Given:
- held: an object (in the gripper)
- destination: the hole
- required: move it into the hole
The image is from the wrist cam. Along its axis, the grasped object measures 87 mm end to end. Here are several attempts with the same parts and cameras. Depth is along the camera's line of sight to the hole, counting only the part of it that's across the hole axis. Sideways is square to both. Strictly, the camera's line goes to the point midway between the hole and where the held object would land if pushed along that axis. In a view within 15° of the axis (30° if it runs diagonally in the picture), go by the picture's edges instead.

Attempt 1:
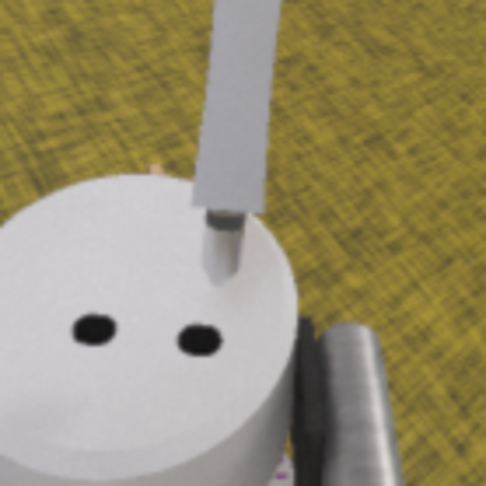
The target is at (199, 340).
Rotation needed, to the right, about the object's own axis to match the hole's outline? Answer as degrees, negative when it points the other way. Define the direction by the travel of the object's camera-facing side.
-4

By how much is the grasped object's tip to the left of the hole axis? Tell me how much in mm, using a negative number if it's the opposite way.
-2

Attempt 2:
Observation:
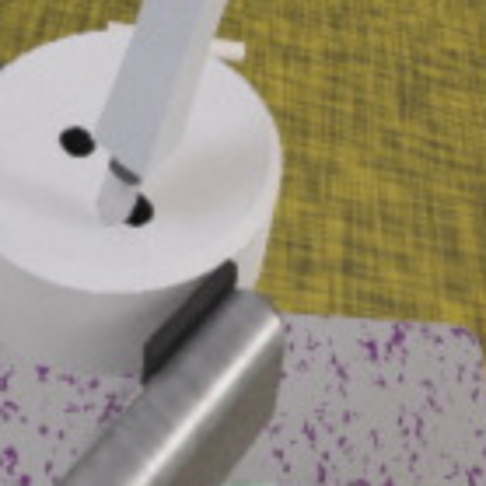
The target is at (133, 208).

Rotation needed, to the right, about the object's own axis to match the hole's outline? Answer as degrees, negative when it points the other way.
-16

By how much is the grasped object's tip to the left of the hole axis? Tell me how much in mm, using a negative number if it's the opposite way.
3

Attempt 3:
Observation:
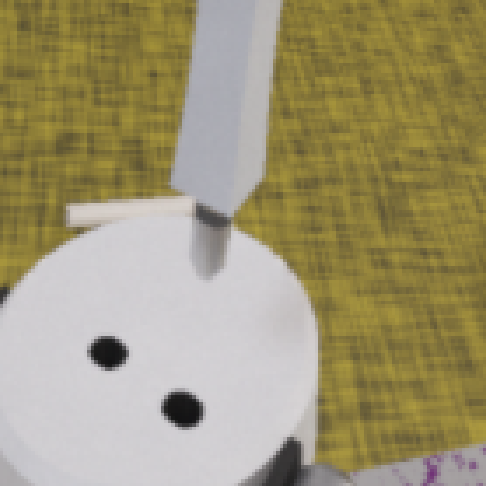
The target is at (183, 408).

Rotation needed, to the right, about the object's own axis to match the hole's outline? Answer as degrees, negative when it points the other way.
-8

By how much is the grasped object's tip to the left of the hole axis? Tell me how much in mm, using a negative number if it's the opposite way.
-3

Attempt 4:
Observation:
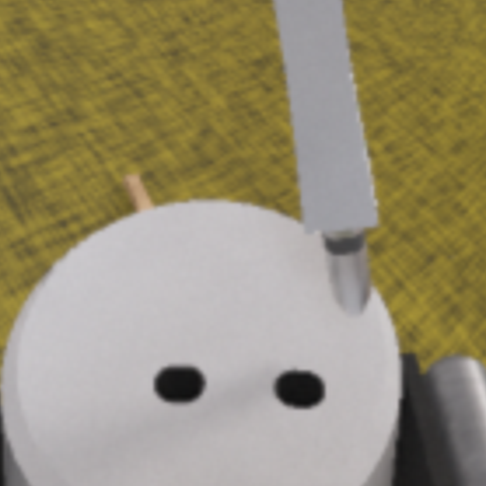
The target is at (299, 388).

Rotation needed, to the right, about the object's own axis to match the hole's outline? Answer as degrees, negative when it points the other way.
0

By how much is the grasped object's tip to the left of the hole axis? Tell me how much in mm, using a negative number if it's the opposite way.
-6

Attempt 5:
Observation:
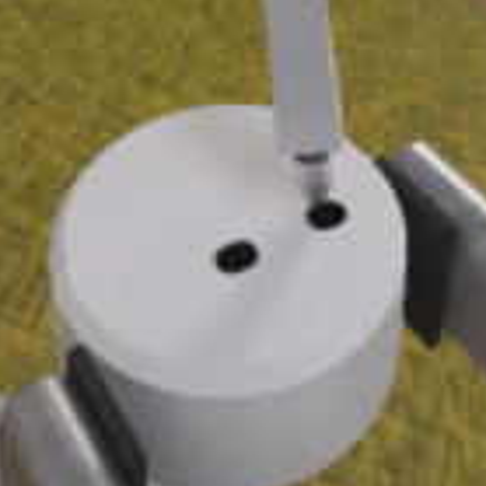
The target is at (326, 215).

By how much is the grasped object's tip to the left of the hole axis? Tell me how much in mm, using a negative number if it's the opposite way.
1

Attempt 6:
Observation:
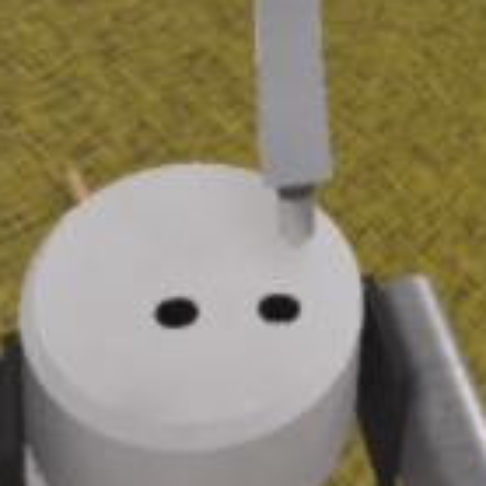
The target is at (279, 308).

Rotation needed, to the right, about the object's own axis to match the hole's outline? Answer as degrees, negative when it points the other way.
-2

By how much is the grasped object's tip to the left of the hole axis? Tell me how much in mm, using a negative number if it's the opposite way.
-2

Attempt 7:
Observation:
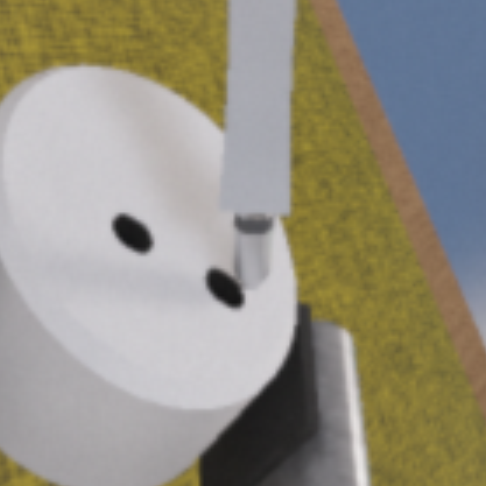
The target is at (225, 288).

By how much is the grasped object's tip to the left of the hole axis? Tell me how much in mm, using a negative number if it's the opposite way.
-2

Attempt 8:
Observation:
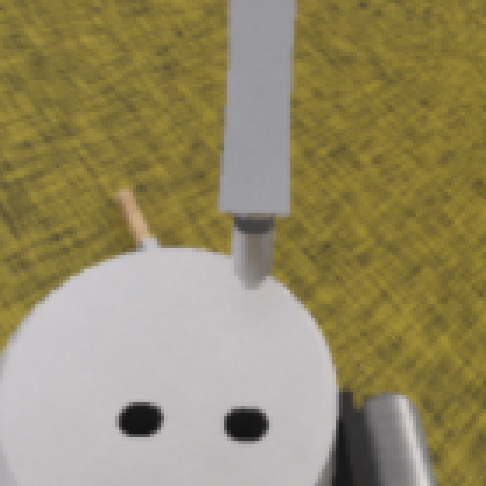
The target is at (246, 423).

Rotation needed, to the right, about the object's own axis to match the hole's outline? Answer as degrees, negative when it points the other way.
0

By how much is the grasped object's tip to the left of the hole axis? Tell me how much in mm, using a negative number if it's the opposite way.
0
